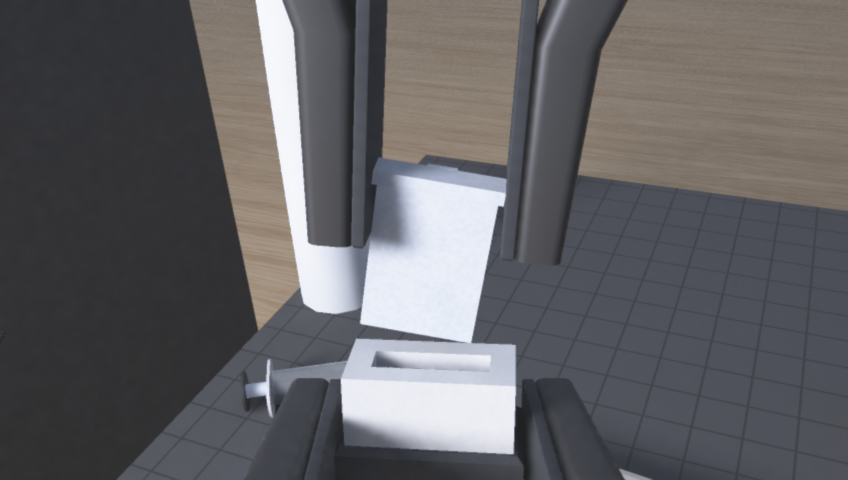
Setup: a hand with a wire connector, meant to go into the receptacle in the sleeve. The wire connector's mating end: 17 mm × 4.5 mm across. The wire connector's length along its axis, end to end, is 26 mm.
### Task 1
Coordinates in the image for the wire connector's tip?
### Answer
[416, 326]

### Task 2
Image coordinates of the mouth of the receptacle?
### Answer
[431, 361]

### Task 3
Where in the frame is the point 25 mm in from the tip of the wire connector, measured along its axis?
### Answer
[440, 179]

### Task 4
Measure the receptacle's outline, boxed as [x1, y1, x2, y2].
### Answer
[370, 351, 490, 372]

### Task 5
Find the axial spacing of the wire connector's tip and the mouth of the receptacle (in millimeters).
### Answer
3 mm

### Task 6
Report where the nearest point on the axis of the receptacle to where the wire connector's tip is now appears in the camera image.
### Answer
[431, 344]

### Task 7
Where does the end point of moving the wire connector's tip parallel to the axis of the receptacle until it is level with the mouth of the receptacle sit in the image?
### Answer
[417, 343]

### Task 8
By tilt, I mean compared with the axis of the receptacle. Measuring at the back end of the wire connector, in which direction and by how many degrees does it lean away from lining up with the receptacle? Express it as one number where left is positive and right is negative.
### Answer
-8°

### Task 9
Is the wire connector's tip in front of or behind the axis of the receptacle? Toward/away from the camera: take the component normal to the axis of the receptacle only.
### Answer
behind

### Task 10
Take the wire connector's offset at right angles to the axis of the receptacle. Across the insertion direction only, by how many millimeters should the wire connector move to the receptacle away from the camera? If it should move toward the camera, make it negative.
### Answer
-6 mm

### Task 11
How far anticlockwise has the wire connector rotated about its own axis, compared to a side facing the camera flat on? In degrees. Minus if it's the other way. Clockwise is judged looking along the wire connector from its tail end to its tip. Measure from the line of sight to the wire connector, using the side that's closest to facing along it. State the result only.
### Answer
-2

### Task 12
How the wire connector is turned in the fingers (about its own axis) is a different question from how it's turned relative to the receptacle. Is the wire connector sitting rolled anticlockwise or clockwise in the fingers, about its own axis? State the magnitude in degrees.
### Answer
0°

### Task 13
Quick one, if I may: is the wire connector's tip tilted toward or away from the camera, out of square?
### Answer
Away

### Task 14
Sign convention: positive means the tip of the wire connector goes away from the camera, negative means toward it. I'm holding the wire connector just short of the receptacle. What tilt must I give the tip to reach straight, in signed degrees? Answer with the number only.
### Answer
-7

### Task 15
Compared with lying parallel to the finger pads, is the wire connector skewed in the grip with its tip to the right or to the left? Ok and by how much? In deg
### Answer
left, 6°

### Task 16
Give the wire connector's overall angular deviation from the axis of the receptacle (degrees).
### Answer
11°
